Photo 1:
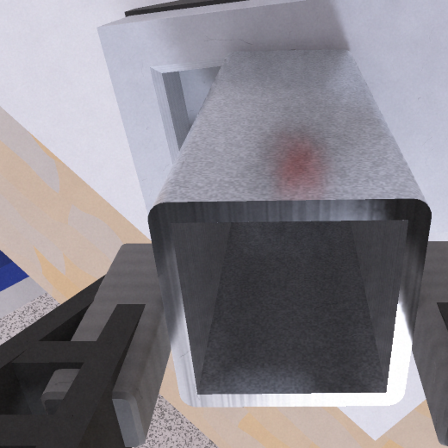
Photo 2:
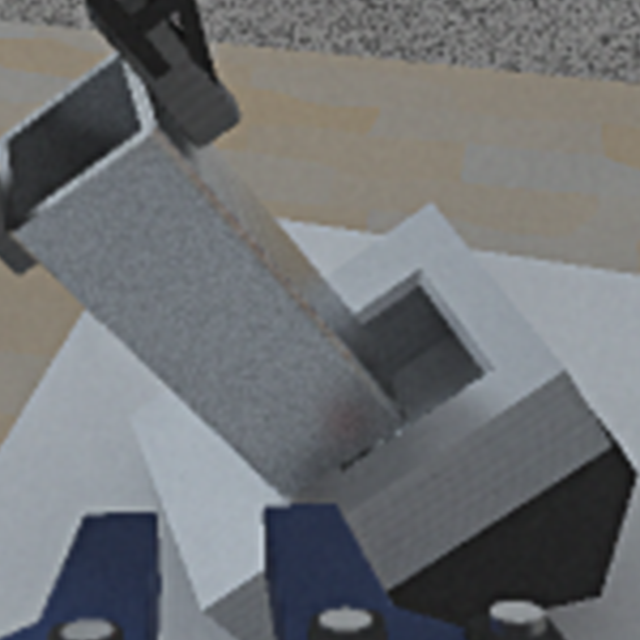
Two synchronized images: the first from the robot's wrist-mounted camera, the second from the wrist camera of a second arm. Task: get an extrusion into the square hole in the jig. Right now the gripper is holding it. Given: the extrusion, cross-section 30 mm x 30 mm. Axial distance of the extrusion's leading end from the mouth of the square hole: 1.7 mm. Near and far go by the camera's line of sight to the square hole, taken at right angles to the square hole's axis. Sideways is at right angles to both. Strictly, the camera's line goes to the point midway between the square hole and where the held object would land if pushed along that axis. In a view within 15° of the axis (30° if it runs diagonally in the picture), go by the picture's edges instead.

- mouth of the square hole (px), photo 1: (234, 133)
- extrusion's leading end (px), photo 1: (289, 116)
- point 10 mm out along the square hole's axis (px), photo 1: (229, 144)
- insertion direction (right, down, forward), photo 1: [0.04, -0.56, 0.83]
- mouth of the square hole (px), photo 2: (383, 366)
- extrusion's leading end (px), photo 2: (325, 411)
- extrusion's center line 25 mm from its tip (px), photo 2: (260, 341)
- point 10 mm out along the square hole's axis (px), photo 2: (361, 338)
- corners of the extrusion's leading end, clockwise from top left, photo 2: (249, 400), (366, 326), (410, 423), (280, 500)
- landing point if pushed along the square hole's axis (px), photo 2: (328, 415)
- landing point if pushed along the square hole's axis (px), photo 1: (289, 114)
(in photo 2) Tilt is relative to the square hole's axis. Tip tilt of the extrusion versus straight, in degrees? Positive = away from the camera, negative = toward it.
-2°
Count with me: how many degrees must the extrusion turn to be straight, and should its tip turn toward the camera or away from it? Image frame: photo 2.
2 degrees, away from the camera.
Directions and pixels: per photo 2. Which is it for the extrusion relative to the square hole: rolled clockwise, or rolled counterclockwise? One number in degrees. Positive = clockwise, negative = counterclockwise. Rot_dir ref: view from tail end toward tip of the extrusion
6
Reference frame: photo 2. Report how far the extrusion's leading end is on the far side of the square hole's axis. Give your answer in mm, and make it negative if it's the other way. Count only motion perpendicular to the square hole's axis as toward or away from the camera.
-1
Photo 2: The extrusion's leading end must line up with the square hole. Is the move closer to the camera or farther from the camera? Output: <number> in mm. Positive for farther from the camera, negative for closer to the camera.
1
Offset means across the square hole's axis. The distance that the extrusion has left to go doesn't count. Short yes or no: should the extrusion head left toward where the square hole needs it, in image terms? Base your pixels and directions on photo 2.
No
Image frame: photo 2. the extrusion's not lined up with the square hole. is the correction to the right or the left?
to the right
